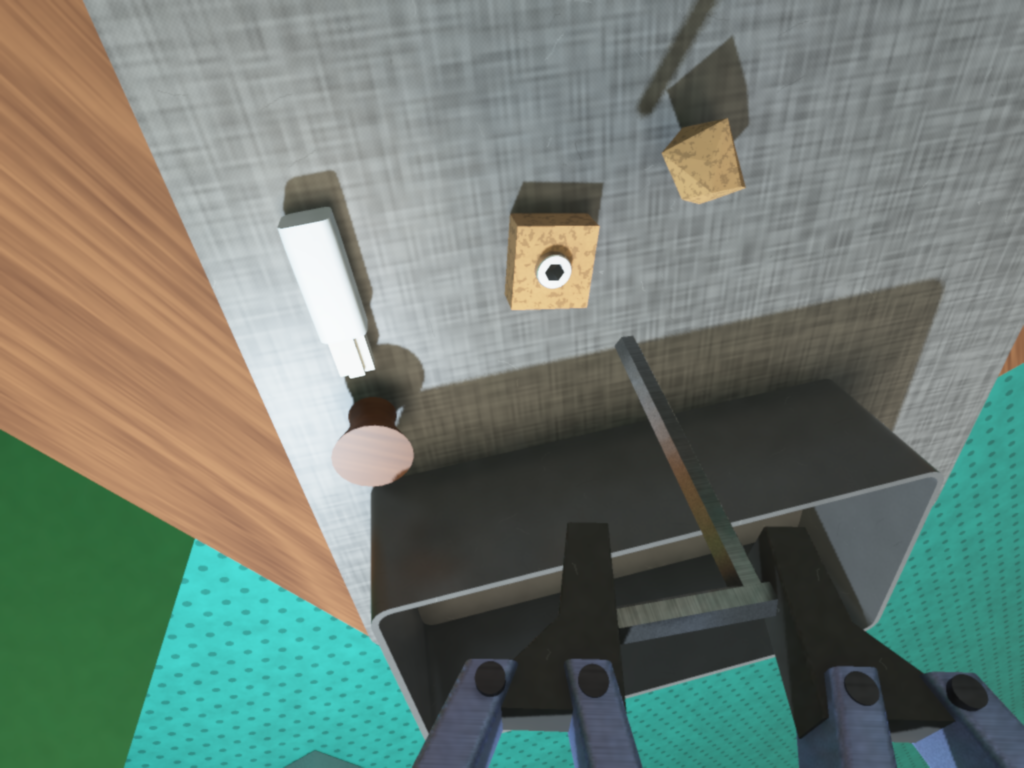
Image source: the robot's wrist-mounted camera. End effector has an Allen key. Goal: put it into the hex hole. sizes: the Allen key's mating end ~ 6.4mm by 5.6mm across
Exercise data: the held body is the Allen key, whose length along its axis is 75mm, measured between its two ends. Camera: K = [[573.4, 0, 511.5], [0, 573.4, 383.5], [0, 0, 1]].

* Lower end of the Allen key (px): (625, 343)
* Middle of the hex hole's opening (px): (554, 272)
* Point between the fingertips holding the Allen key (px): (679, 541)
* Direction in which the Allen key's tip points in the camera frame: [-0.17, -0.68, 0.71]
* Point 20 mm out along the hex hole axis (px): (572, 300)
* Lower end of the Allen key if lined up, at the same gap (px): (596, 338)
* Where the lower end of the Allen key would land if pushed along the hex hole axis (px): (578, 278)
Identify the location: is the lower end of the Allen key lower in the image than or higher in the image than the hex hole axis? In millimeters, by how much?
Lower, 2.6 mm
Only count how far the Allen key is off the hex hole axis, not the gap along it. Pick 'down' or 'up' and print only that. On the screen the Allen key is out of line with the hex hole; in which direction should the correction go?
up
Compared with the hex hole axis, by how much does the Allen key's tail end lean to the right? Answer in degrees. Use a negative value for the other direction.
-2
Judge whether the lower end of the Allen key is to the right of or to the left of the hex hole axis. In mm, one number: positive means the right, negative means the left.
8.2
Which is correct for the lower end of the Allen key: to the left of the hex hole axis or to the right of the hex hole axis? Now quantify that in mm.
Right, 8.2 mm
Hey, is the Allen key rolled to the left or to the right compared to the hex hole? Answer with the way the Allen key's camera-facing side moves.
Left
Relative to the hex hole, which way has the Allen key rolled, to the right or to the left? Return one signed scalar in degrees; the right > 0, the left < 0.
-6
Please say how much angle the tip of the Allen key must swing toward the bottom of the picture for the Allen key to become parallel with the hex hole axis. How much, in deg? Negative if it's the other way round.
9
